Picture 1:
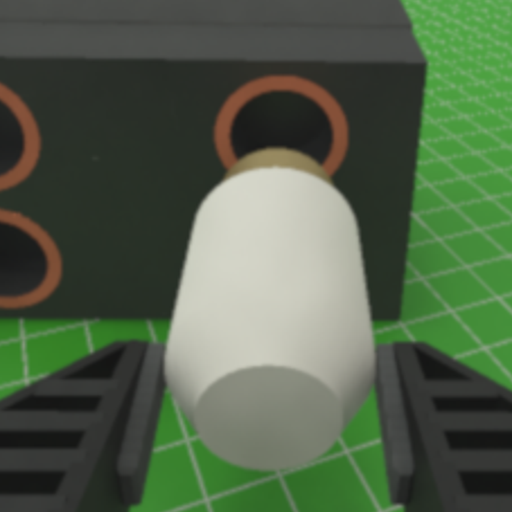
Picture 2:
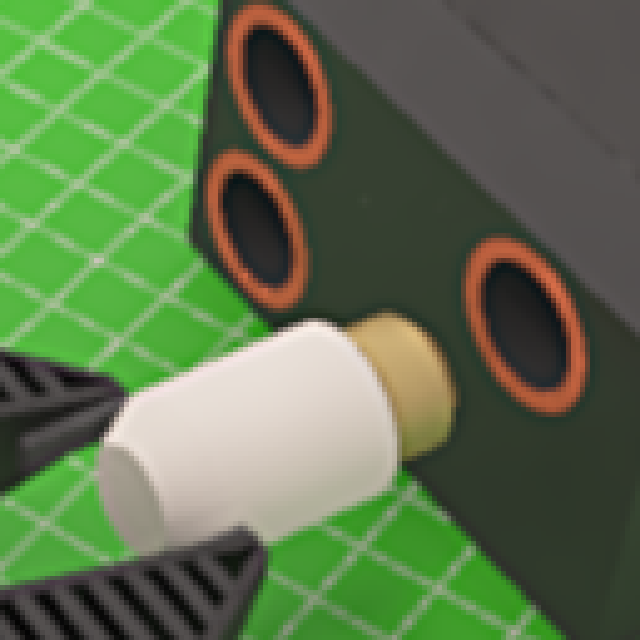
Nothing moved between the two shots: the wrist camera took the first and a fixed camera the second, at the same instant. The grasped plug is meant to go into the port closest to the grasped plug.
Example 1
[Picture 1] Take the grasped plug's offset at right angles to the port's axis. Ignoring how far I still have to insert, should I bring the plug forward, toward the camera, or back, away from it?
I should bring it forward.

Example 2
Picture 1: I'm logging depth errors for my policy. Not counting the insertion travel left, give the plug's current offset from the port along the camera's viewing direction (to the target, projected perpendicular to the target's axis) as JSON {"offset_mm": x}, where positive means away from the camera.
{"offset_mm": 2}
